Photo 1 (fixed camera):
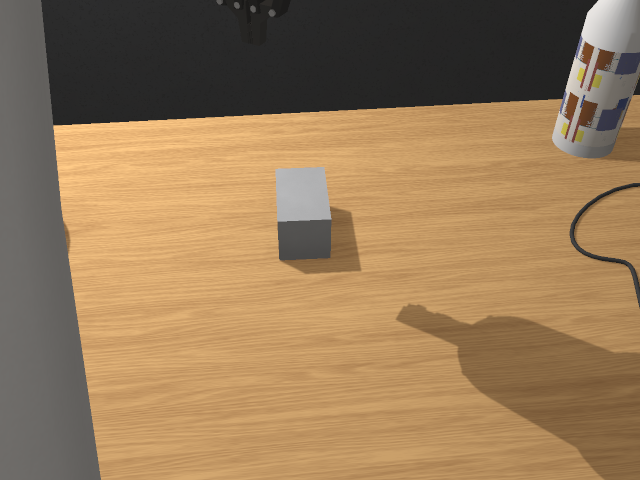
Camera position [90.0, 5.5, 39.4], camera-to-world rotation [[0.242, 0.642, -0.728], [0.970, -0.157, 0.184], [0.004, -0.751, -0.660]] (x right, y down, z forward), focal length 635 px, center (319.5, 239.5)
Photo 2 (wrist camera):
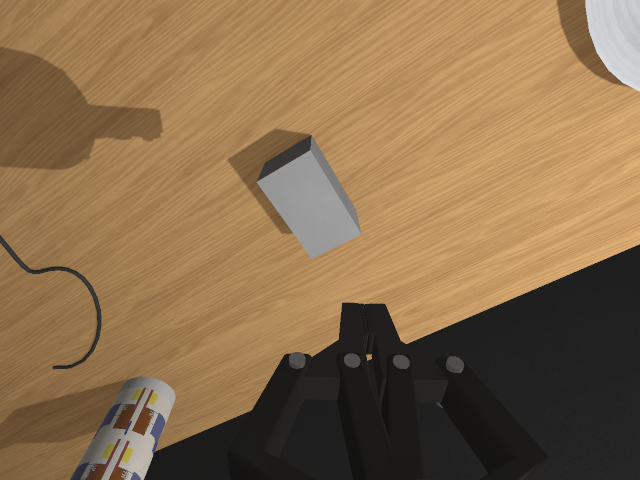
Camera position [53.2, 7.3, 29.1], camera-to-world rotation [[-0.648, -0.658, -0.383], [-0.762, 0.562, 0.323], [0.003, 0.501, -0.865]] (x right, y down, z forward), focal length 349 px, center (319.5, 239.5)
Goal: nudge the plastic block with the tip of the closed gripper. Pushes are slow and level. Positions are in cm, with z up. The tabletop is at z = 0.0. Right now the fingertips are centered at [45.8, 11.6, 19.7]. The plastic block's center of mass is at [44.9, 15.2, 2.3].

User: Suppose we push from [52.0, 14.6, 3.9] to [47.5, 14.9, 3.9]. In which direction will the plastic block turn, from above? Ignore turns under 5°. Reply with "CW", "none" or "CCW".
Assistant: none
